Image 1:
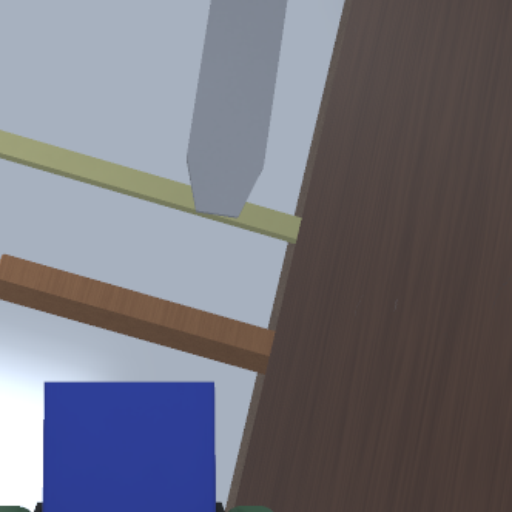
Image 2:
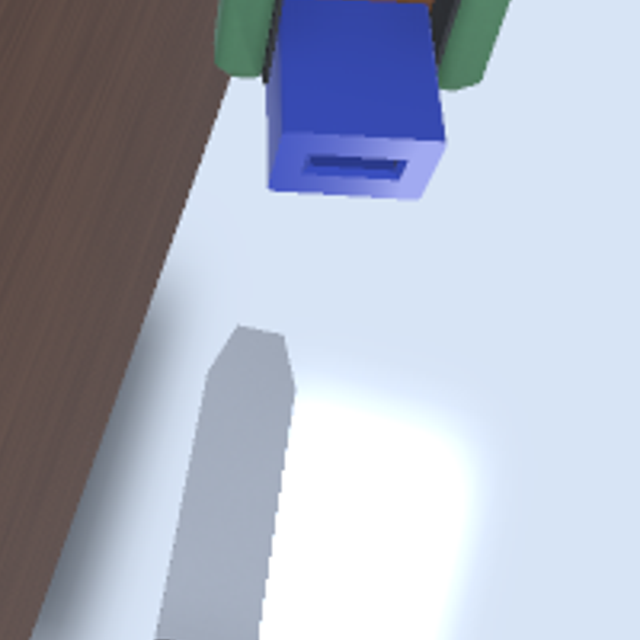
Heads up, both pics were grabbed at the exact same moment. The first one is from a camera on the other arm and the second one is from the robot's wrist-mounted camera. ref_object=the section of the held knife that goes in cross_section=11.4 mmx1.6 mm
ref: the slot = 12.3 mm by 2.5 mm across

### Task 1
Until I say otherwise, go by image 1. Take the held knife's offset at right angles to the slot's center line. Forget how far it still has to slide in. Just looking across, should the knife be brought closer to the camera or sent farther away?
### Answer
closer
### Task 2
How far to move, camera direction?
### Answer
5.0 mm toward the camera.
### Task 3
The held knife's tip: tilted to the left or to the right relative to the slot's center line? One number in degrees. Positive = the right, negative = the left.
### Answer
-8.9
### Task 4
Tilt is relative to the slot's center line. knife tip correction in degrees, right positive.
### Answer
8.9
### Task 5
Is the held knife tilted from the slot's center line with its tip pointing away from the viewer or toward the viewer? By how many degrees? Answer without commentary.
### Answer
Toward, 0.6 deg
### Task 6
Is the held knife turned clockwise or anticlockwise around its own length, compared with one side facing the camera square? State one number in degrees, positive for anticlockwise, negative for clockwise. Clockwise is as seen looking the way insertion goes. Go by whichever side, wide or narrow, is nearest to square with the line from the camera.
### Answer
3.3
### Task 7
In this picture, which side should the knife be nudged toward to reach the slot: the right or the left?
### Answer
It should be nudged toward the left.
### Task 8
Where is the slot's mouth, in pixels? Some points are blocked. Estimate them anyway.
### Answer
(129, 385)
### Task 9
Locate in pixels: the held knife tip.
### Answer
(216, 214)
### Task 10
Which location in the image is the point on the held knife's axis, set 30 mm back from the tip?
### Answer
(245, 23)
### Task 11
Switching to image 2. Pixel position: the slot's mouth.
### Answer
(353, 167)
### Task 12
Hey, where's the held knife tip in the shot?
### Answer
(259, 331)
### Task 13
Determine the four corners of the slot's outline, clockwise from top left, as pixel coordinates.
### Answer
(312, 158), (399, 164), (394, 175), (308, 170)
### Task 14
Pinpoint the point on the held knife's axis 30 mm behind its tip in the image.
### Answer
(223, 542)
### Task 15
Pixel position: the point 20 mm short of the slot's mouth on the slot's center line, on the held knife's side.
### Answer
(362, 284)
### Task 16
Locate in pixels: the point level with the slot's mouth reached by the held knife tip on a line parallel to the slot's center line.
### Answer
(258, 180)
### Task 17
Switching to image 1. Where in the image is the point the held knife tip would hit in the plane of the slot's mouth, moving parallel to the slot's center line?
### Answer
(219, 388)
